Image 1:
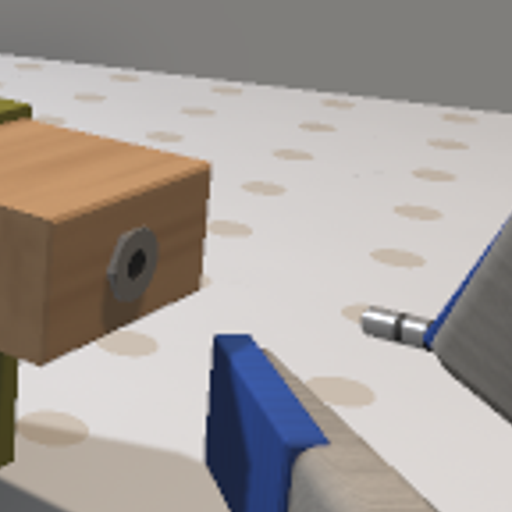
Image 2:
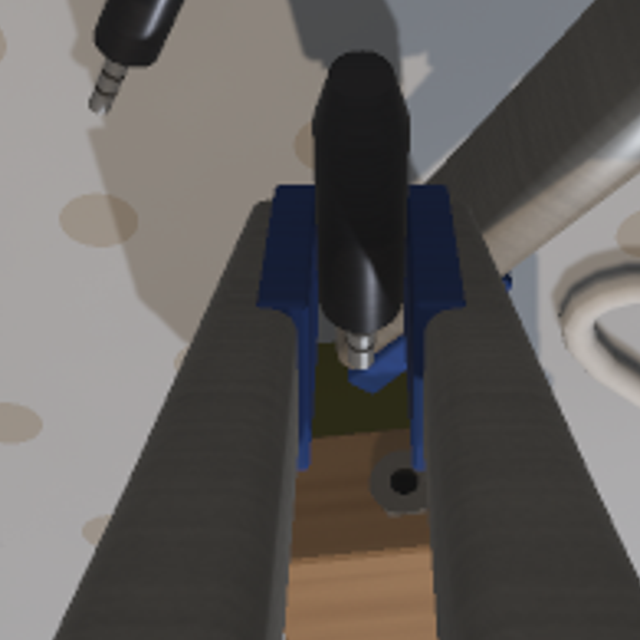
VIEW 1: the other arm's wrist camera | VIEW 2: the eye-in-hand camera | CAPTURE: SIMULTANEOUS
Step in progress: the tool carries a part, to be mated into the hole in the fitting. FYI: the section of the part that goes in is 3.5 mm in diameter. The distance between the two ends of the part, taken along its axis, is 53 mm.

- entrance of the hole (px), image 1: (136, 264)
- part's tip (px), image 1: (366, 319)
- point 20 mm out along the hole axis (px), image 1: (277, 309)
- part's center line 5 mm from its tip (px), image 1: (407, 329)
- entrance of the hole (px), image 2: (404, 481)
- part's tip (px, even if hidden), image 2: (361, 359)
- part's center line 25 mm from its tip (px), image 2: (361, 240)
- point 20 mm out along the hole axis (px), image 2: (393, 396)
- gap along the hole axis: 29.3 mm
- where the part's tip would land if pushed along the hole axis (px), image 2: (380, 487)
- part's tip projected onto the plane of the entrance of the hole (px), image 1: (151, 254)
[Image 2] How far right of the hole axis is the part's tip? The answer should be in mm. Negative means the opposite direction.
-3.4
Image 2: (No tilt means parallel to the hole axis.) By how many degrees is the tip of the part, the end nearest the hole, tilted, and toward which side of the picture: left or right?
5° to the left
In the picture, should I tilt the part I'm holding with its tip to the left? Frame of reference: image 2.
No
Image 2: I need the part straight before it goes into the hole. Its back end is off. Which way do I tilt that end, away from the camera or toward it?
Away from the camera.
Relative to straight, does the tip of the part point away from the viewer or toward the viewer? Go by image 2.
away
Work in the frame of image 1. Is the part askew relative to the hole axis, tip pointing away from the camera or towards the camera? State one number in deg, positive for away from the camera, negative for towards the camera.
7
